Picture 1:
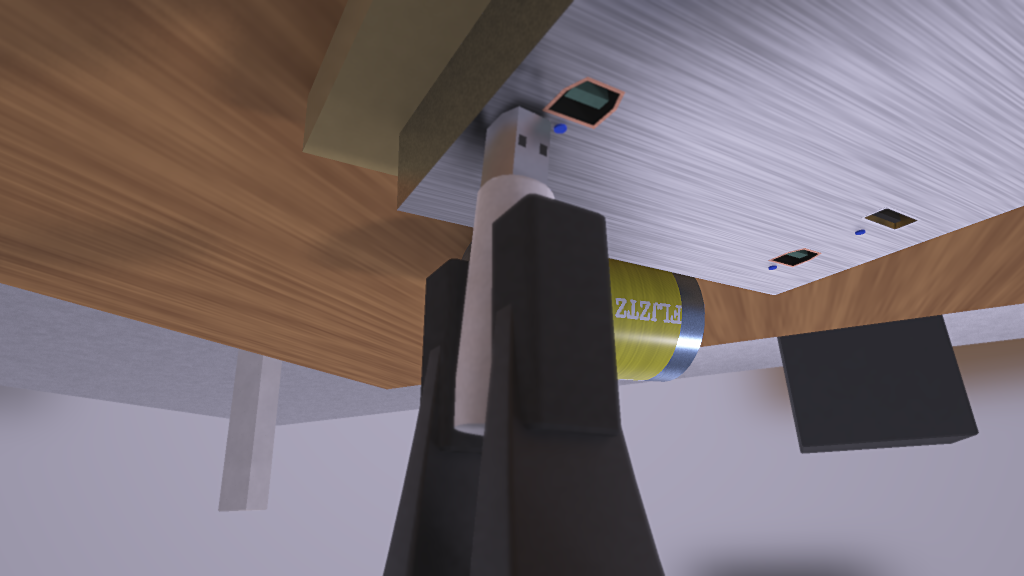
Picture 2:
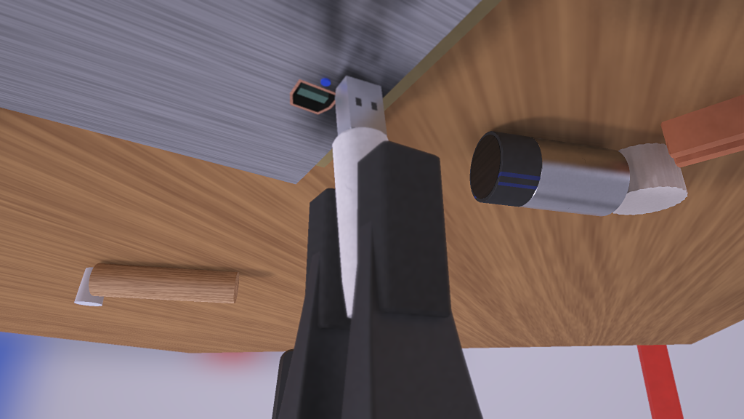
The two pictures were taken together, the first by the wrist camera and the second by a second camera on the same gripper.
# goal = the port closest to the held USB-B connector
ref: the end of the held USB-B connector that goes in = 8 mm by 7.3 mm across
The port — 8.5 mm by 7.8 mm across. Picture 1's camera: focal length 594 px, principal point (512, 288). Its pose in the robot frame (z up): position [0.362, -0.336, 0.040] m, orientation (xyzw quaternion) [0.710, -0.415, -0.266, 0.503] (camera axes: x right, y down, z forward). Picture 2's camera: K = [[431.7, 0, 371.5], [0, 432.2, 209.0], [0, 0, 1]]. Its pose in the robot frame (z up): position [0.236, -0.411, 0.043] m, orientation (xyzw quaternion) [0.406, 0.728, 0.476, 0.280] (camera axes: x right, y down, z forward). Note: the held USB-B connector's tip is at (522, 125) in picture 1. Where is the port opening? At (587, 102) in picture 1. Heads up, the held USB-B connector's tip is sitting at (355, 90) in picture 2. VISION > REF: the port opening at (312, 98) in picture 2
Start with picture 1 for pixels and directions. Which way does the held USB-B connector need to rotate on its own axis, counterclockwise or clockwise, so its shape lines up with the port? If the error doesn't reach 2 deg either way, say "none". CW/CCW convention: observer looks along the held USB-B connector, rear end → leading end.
none
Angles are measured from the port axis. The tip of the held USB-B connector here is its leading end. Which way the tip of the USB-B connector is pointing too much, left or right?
It points too much to the right.
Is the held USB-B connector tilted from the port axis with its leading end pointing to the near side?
no
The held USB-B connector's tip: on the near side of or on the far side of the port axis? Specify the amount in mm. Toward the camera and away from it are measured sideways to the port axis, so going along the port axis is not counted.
far side, 2.8 mm
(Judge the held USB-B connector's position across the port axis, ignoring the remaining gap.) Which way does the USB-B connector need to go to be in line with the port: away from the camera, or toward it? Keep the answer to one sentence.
It needs to go toward the camera.
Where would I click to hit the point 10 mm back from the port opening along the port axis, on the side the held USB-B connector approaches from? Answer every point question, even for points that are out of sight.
(593, 162)
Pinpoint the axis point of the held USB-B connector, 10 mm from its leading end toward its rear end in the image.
(517, 182)
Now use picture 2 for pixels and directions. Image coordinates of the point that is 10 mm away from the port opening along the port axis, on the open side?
(308, 138)
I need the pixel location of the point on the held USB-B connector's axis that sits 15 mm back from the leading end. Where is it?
(361, 154)
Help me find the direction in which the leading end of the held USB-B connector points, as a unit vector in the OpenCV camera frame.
[-0.10, -0.93, 0.36]
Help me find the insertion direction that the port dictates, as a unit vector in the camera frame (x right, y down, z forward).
[0.02, -0.92, 0.39]
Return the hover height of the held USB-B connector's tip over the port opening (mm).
0.7 mm
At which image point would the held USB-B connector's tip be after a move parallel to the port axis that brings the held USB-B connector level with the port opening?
(355, 87)
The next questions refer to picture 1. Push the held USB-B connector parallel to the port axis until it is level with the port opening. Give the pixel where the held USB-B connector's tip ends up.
(522, 121)
